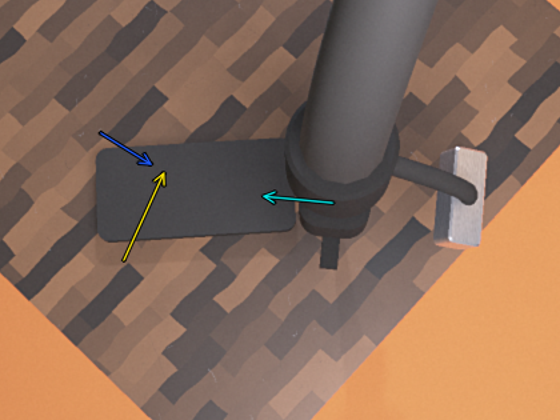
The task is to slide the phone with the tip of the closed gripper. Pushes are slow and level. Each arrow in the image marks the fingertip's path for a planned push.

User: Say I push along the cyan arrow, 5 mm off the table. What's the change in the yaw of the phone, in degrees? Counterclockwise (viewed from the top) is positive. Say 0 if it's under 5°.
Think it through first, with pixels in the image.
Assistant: The push goes from [332, 202] to [264, 196].
In the image, it goes mostly left.
The center of mass is at [195, 189].
The push's line passes through the center of mass.
Pushing left, through the center of mass, slides it with almost no turn.
Answer: 0
